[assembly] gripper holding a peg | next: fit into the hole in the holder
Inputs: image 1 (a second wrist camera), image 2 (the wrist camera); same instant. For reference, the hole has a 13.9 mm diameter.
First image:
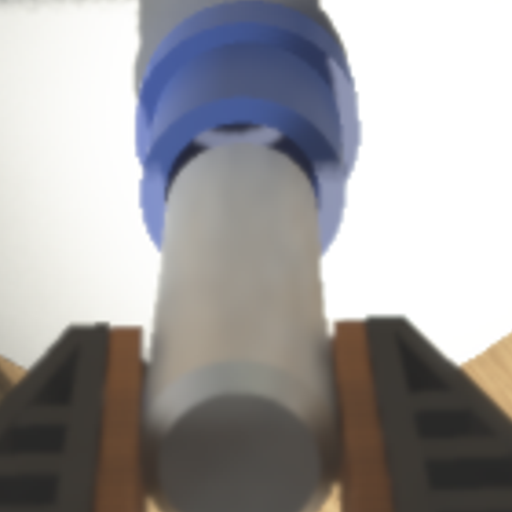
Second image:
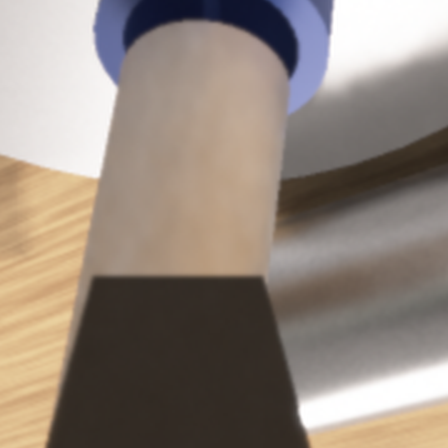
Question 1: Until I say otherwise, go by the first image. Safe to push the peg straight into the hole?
Yes. It's lined up and straight, so slide it straight in.
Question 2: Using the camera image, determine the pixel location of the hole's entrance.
[242, 196]
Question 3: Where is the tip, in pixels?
[241, 208]
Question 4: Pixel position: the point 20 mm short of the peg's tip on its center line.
[240, 310]
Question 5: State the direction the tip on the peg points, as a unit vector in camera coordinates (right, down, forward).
[0.01, -0.21, 0.98]
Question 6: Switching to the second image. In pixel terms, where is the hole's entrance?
[210, 48]
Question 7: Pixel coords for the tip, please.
[206, 73]
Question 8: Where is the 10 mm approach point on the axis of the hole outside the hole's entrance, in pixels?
[195, 147]
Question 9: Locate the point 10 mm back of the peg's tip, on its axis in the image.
[191, 172]
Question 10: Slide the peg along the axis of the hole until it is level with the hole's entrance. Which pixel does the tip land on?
[210, 48]
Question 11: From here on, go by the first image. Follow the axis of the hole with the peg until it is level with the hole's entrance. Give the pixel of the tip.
[242, 196]
